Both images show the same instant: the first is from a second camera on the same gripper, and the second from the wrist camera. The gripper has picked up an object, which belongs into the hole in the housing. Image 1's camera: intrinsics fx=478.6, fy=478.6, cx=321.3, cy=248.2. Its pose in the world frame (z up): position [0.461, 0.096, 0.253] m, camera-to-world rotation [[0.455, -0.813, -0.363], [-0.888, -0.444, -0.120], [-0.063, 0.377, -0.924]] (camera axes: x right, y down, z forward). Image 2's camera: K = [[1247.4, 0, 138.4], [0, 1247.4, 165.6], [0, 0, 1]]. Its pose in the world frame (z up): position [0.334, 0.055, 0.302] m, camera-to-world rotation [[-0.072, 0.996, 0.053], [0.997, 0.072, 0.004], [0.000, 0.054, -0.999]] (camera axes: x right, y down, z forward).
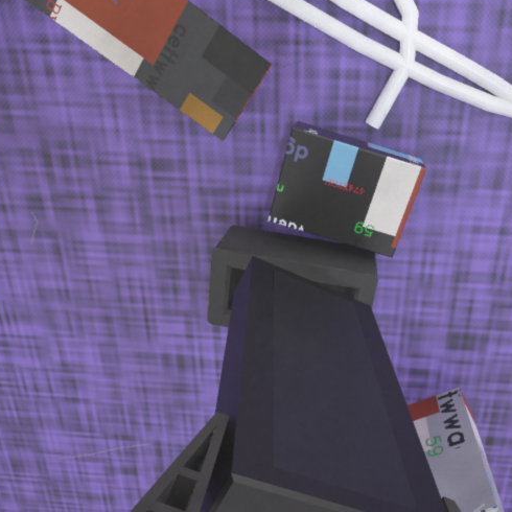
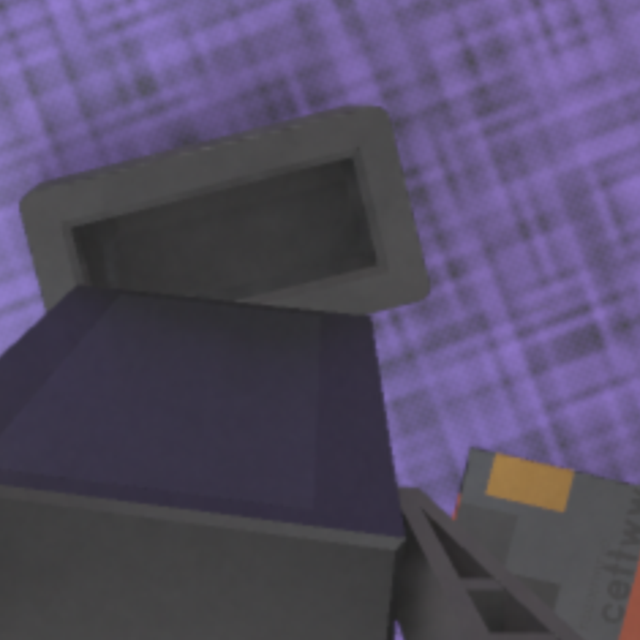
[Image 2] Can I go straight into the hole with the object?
No. Swing the object's rear end 8.7° right and 2.3° up in the image, pivoting on its tip. Turn it 18.8° counterclockwise, as seen from its rear end. Shift the object 2.6 mm right and 14.8 mm up in the image. Then guide it straight in.
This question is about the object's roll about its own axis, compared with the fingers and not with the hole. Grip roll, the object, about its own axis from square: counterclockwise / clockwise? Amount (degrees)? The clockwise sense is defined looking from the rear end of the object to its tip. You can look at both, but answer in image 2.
clockwise, 4.5°
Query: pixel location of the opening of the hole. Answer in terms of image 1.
(289, 300)
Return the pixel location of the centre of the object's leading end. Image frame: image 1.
(303, 298)
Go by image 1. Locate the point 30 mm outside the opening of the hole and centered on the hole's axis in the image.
(280, 338)
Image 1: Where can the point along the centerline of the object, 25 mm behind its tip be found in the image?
(307, 334)
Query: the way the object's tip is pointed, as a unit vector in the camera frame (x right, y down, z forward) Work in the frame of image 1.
[-0.09, -0.40, 0.91]
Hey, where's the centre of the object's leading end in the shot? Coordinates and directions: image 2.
(218, 347)
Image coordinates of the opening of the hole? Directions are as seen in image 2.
(225, 247)
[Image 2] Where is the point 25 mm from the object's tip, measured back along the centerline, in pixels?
(203, 386)
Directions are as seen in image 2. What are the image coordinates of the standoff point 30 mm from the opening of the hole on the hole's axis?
(237, 269)
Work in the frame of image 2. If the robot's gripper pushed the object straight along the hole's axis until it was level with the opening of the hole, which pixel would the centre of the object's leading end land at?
(211, 325)
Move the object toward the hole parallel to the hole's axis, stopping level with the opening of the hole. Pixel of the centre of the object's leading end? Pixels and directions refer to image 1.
(308, 275)
